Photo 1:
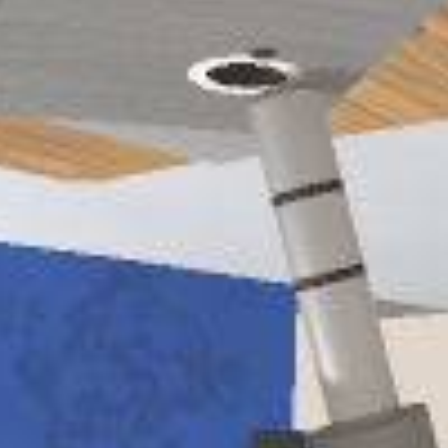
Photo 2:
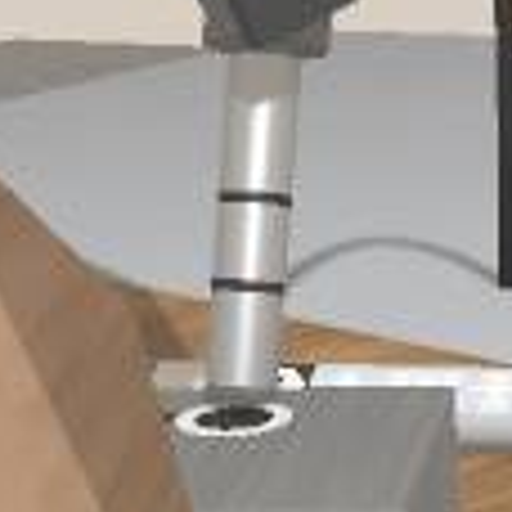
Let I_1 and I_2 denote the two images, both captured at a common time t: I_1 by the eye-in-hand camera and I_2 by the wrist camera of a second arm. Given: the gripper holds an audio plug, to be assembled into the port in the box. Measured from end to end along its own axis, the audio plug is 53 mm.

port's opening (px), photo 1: (246, 75)
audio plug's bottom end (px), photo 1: (280, 88)
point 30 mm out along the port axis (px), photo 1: (231, 425)
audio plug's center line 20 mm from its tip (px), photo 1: (338, 310)
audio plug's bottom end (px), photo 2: (240, 398)
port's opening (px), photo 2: (233, 418)
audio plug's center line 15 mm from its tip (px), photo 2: (252, 224)
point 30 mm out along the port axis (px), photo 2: (208, 61)
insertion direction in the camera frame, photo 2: [0.06, 0.93, 0.36]
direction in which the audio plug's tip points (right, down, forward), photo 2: [-0.07, 1.00, 0.06]
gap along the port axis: 0.9 mm
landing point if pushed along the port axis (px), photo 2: (240, 408)
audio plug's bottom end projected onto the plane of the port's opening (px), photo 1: (281, 79)

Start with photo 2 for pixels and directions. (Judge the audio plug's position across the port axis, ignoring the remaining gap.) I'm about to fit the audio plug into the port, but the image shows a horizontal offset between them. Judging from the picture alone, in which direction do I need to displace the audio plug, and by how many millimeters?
Left, 0.7 mm.

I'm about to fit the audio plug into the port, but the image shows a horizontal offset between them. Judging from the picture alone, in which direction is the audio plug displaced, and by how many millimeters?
Right, 0.7 mm.

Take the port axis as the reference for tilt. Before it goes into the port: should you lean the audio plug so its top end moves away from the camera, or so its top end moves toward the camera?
toward

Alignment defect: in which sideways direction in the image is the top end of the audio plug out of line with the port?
Right

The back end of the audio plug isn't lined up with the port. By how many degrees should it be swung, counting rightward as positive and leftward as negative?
-8.2°

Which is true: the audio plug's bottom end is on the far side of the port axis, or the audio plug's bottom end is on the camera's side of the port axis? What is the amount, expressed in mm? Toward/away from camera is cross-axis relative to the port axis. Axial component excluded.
3.0 mm to the far side
